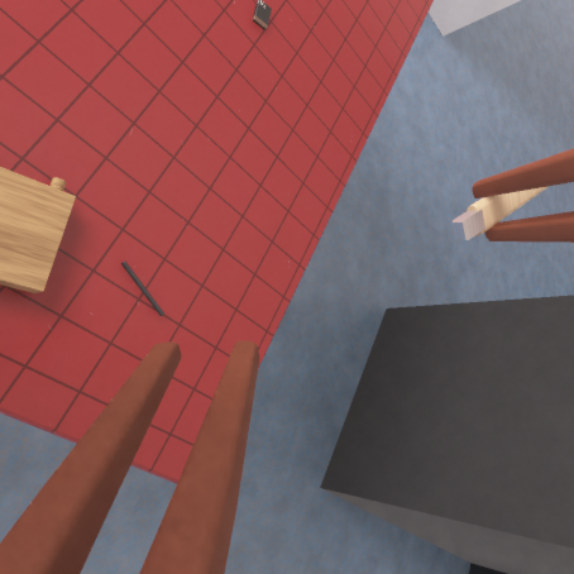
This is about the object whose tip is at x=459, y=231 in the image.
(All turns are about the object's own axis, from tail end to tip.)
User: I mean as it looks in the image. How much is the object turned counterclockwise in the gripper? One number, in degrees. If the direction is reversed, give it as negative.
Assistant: -8
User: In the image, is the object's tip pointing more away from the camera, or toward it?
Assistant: Toward
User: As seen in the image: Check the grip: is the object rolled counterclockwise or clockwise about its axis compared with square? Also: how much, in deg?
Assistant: 8° clockwise
